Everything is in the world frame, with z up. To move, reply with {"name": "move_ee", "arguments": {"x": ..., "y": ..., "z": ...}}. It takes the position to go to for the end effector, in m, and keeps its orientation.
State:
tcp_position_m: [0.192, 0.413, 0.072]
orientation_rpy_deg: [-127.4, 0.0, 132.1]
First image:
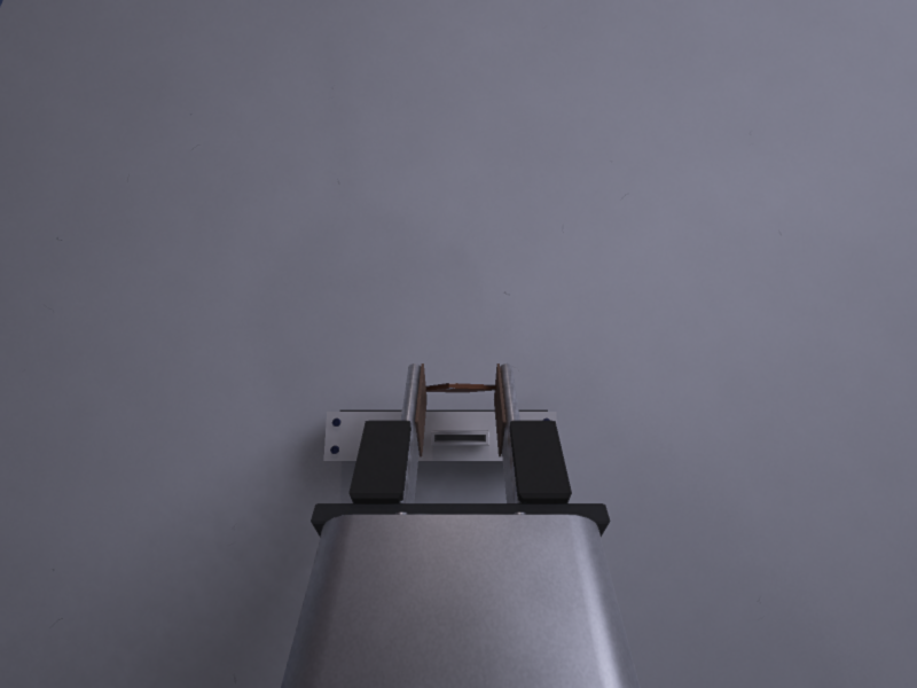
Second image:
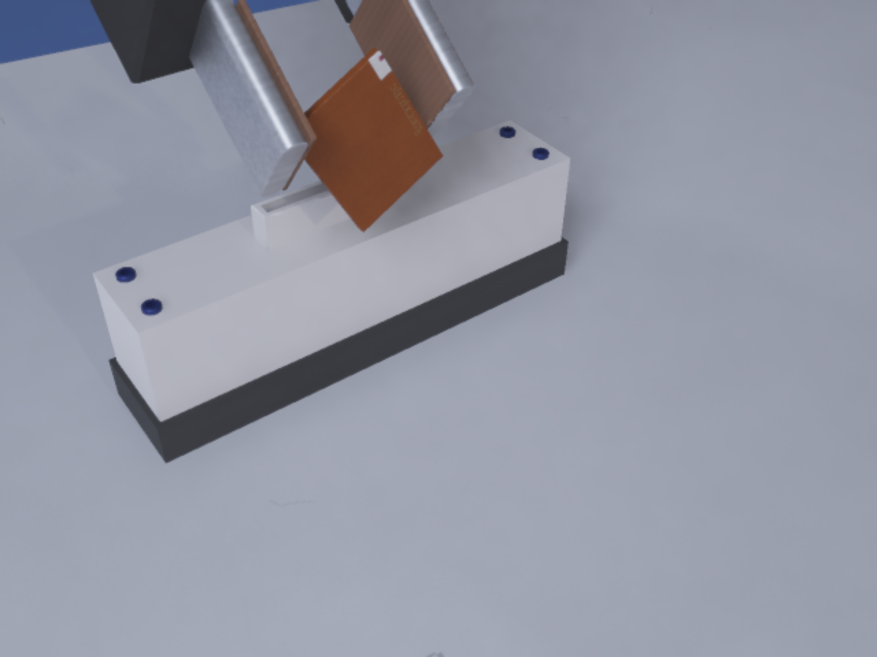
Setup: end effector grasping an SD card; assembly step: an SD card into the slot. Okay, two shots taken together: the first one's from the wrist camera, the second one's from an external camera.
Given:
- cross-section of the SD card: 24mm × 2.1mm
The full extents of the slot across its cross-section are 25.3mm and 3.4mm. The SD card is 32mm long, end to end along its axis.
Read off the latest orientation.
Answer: [-127.4, 0.0, 132.1]
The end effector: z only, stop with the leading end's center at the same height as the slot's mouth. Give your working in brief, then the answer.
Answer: Now at [0.192, 0.413, 0.072]
Move by [0.000, 0.000, -0.008]
x: 0.192 + 0.000 = 0.192
y: 0.413 + 0.000 = 0.413
z: 0.072 - 0.008 = 0.064
=> {"name": "move_ee", "arguments": {"x": 0.192, "y": 0.413, "z": 0.064}}
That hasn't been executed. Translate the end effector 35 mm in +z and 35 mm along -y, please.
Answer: {"name": "move_ee", "arguments": {"x": 0.192, "y": 0.378, "z": 0.107}}
